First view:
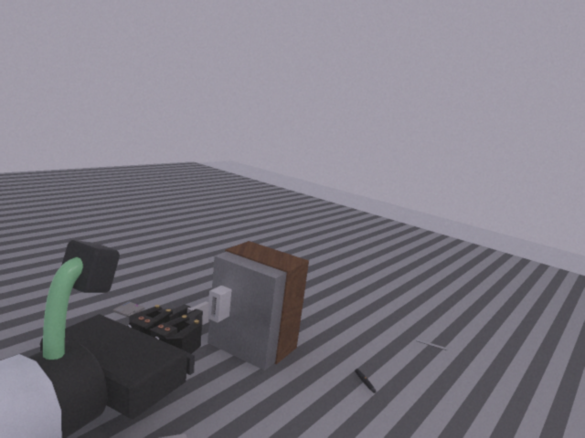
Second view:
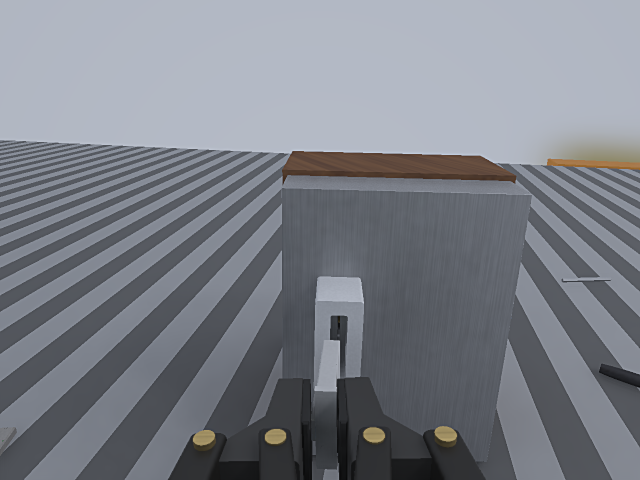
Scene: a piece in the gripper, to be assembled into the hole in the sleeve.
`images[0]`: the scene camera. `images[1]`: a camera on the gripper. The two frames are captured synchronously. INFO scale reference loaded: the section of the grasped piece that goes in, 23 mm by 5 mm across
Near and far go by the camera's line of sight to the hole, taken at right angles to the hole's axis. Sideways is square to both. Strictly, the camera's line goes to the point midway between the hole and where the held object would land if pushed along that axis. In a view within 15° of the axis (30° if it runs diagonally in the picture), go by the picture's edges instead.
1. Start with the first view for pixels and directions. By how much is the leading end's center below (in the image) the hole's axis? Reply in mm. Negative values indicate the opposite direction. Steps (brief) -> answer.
Leading end at [207, 311], hole at [213, 306]
Gap along the axis ≈ 8.3 mm
Pushed straight in, it lands at [212, 309]
Its miss has a component of 1.4 px toward the bottom of the picture
Scale that way ≈ 0.94 px/mm
Offset = 1.4 / 0.94 = 1.5 mm
Final answer: 1.5
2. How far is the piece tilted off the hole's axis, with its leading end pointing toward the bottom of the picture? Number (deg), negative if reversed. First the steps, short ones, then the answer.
Leading end at [207, 311]
10 mm back along its center line: [200, 314]
If it were straight, that would be at [200, 315]
The difference has a component of 0.3 px toward the top of the picture
At about 0.96 px/mm, that's 0.3 / 0.96 = 0.3 mm
Its back end leans asin(0.3 / 10) = 2° that way, so its leading end points toward the bottom of the picture
Final answer: 2
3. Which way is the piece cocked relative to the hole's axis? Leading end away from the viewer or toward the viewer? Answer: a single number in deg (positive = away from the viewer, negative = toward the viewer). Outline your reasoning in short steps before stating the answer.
If it were straight, the piece would be seen about 47° from end-on
It's seen about 49° from end-on
Its back end leans 49 - 47 = 2° away from the viewer, so its leading end points toward the viewer
Final answer: -2
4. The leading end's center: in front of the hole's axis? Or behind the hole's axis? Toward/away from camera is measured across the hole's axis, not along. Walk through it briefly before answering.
The first view: leading end at [207, 311], hole at [213, 306]
The second view: leading end at [332, 372], hole at [338, 348]
Let g be the gap along the axis, d the offset away from the first view's camera, and s the offset downward in the first view
s ≈ 1.5 mm
In the first view it looks 8.5 mm out along the axis: 0.72 g + 0.7 d = 8.5
In the second view it looks -1.9 mm across the axis (right is positive): -0.79 d + 0.61 s = -1.9
Solving: g = 8.3 mm, d = 3.6 mm
Final answer: behind
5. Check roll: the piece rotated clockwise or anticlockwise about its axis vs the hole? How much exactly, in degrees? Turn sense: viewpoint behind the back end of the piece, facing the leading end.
2° anticlockwise
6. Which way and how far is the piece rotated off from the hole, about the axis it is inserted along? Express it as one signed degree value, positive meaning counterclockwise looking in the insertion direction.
+2°
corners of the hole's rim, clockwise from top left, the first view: [212, 296], [216, 297], [214, 317], [211, 315]
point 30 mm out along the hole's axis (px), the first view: [194, 316]
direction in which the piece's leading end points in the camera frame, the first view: [0.56, -0.17, 0.81]
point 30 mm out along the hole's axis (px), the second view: [338, 410]
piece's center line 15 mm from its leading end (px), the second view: [328, 404]
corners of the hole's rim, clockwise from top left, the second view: [330, 315], [347, 315], [345, 379], [328, 378]
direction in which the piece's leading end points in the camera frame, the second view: [0.08, -0.33, 0.94]
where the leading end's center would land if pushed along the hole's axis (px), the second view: [332, 357]
